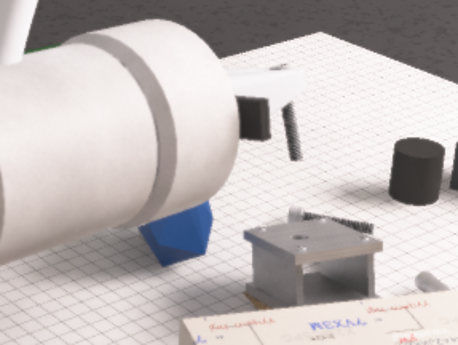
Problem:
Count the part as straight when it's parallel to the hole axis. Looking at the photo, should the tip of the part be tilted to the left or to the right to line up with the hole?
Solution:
To the left.
